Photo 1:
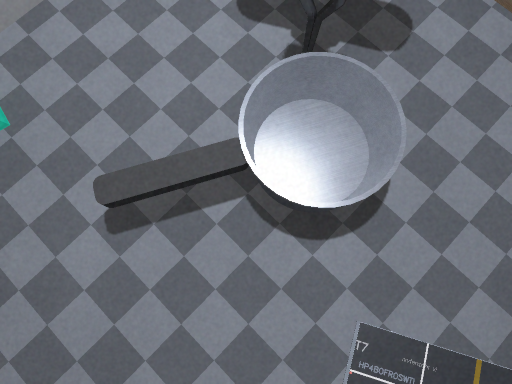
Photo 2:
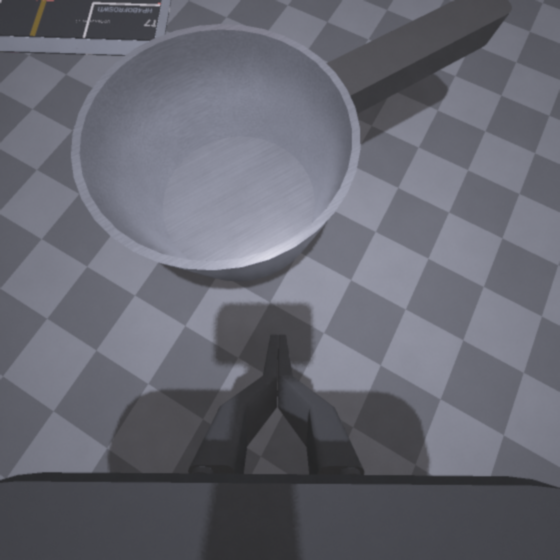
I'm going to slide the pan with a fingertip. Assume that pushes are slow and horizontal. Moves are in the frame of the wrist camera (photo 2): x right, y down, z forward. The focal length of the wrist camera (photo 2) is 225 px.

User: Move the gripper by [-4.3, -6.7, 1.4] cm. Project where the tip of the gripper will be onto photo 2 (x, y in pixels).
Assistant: [208, 232]

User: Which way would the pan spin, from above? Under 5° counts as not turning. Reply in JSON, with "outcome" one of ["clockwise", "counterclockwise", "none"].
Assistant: {"outcome": "clockwise"}
